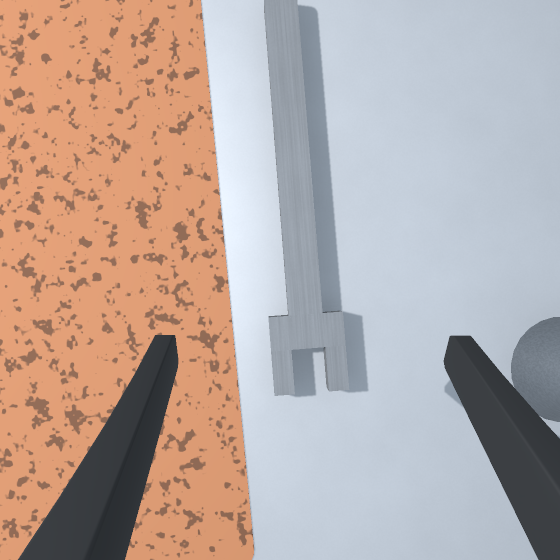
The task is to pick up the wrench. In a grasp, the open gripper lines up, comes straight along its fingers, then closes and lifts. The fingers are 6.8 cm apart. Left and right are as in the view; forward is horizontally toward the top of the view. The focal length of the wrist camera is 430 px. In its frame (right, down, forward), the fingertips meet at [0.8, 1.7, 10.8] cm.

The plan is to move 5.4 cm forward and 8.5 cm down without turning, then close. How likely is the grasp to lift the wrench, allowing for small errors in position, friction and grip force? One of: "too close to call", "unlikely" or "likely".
too close to call
